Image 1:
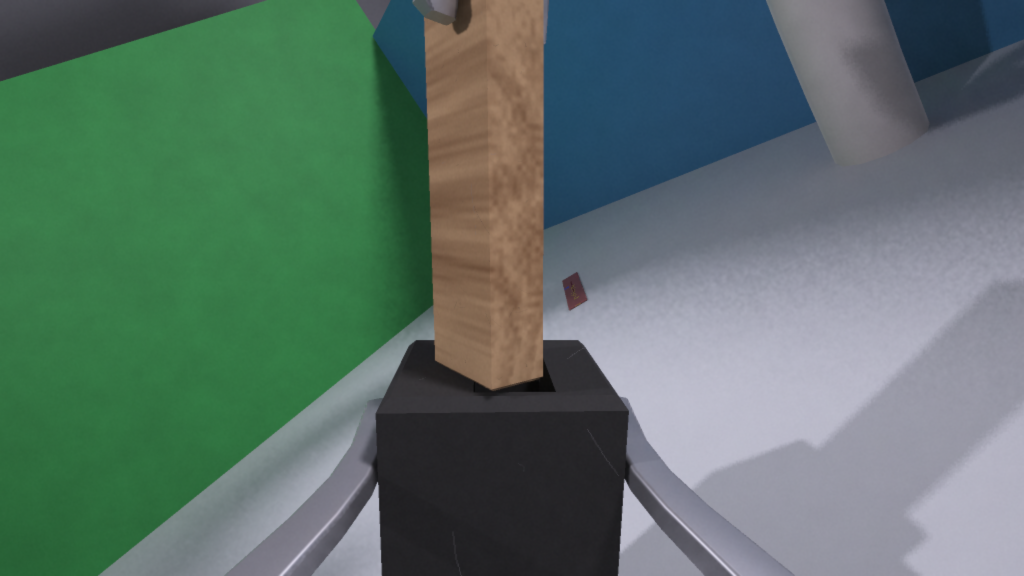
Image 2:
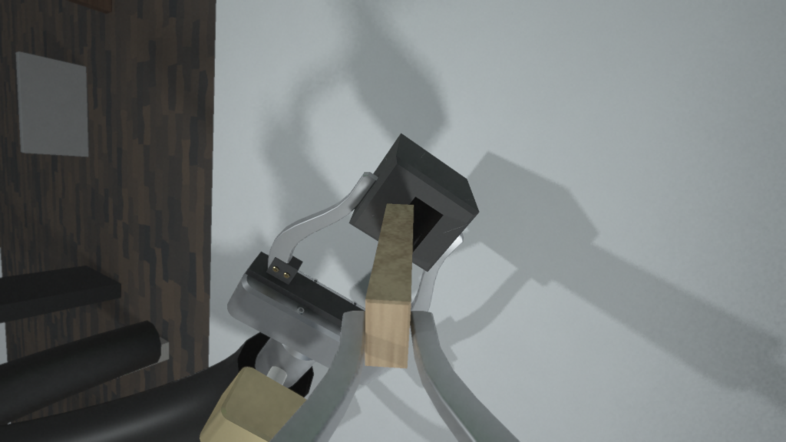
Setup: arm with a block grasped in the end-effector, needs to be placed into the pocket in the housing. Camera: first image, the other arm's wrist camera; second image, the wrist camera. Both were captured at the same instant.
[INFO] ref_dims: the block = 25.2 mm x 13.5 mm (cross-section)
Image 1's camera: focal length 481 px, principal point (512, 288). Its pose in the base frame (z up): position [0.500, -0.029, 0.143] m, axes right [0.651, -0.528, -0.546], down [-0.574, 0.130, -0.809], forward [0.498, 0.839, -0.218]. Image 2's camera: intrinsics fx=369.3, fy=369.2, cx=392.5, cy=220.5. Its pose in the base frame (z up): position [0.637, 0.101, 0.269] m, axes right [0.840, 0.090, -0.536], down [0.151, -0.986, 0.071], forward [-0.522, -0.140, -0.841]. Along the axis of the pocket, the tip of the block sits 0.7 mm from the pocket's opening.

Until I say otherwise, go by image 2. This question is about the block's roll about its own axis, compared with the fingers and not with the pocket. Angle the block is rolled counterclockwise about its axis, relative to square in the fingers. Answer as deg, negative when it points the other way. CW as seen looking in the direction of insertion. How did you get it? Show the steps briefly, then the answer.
Across its tip, its midline runs from (387, 226) to (410, 227)
Square in the fingers, that would run from (387, 226) to (410, 227)
So it's rolled about 0°
Answer: 0

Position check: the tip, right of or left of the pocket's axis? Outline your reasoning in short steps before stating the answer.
Tip at (399, 226), pocket at (412, 227)
Gap along the axis ≈ 0.7 mm
Pushed straight in, it lands at (399, 226)
Its miss has a component of 13.5 px left
Scale that way ≈ 1.92 px/mm
Offset = 13.5 / 1.92 = 7.0 mm
Answer: left

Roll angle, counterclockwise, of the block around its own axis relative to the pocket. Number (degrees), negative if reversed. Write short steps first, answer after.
Across its tip, its midline runs from (387, 226) to (410, 227)
Matched to the pocket, that would run from (389, 220) to (408, 232)
So it's rolled about 32° counterclockwise
Answer: 32

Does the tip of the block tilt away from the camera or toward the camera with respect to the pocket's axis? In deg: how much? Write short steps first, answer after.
Tip at (399, 226)
50 mm back along its center line: (393, 276)
If it were straight, that would be at (393, 281)
The difference has a component of 4.9 px toward the camera
At about 2.13 px/mm, that's 4.9 / 2.13 = 2.3 mm
Its tail end leans asin(2.3 / 50) = 3° that way, so its tip points away from the camera
Answer: away, 3°

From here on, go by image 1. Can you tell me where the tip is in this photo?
(486, 370)

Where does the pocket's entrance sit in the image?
(510, 368)

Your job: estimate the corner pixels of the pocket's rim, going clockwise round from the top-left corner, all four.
(475, 349), (539, 349), (556, 391), (473, 392)

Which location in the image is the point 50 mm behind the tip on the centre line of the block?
(482, 149)

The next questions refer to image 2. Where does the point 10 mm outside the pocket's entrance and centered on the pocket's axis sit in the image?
(412, 235)

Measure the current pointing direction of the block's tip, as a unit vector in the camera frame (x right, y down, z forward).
[0.06, -0.38, 0.92]

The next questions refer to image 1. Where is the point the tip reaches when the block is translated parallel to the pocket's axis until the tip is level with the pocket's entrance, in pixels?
(486, 373)
